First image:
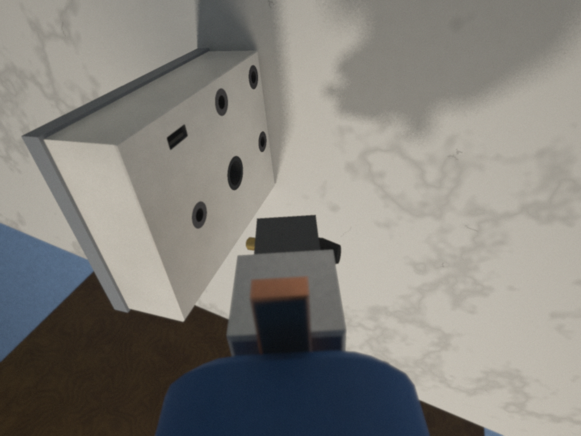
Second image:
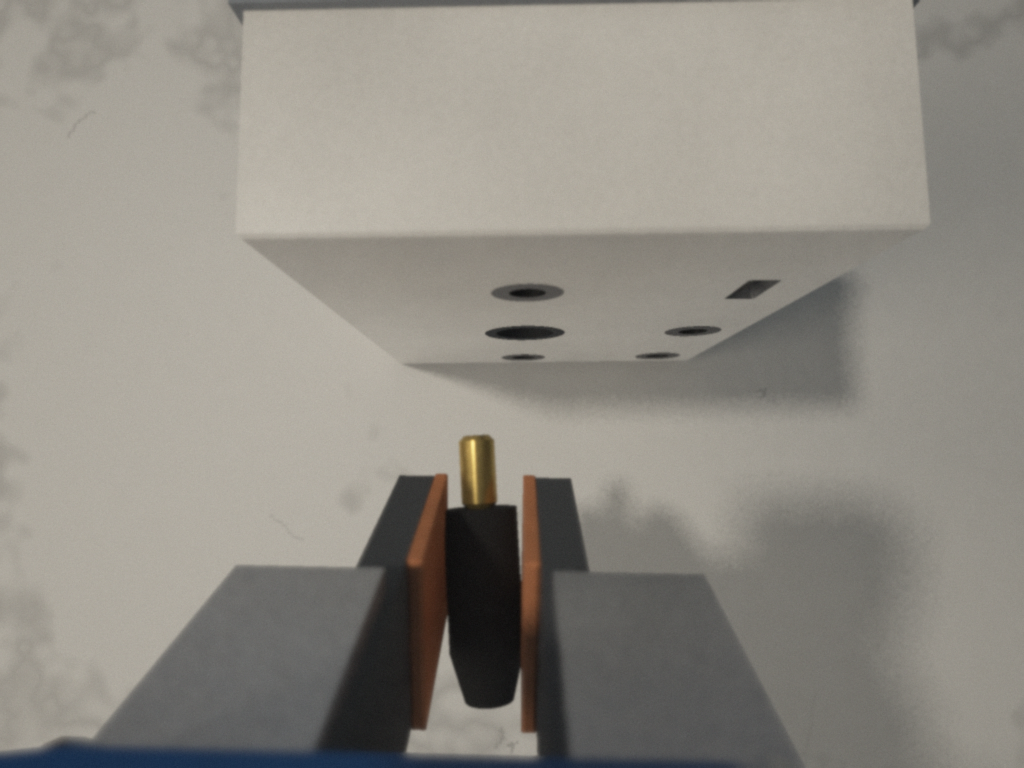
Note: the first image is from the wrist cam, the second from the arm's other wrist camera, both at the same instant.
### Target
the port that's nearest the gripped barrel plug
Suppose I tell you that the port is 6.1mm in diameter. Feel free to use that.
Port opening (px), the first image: [199, 215]
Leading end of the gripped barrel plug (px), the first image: [247, 243]
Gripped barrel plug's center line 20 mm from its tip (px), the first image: [292, 248]
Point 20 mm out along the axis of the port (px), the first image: [241, 220]
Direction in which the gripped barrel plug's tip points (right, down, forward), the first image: [-0.94, -0.08, 0.34]
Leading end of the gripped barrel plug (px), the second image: [476, 435]
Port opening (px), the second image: [527, 292]
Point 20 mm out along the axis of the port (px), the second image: [529, 415]
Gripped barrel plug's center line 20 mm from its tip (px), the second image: [482, 568]
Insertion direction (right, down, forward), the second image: [-0.01, -0.99, 0.11]
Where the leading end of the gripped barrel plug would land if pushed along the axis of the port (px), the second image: [475, 287]
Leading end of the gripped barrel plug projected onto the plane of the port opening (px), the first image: [199, 235]
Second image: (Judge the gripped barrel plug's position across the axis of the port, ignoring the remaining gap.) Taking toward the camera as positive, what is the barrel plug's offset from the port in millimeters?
4 mm
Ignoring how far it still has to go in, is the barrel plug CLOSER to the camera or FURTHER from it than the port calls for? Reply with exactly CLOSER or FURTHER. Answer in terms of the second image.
CLOSER
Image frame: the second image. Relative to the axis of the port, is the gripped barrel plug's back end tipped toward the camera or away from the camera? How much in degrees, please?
0°
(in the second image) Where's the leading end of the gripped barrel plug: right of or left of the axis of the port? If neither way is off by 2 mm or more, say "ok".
Left
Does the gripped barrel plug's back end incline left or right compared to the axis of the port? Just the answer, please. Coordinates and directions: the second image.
Right
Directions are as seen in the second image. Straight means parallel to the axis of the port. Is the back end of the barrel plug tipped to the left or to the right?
right
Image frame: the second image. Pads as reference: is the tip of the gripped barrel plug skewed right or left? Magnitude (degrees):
4° left
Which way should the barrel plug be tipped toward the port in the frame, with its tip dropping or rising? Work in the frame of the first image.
rising
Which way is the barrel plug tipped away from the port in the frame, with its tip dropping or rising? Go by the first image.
dropping
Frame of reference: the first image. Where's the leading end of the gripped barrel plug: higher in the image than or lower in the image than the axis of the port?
Lower
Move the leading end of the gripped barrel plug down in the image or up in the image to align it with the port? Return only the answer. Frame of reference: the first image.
Up
